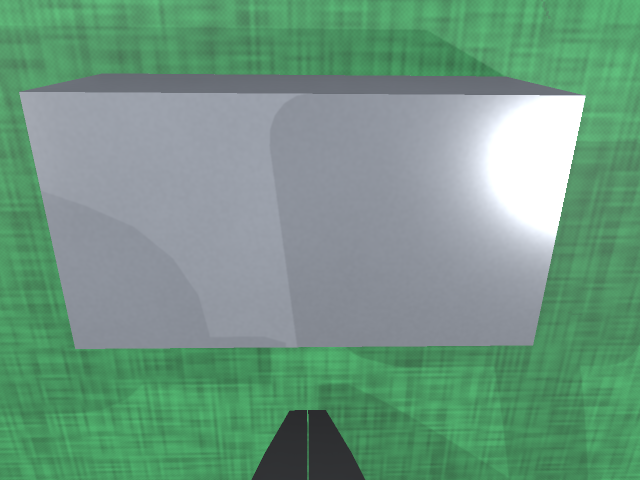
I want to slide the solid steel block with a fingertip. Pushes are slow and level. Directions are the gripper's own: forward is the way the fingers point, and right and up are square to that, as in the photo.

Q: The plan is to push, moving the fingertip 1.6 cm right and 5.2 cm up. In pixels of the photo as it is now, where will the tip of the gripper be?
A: (408, 171)

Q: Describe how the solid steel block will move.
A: It slides, and turns counterclockwise by about 40° (seen from above).
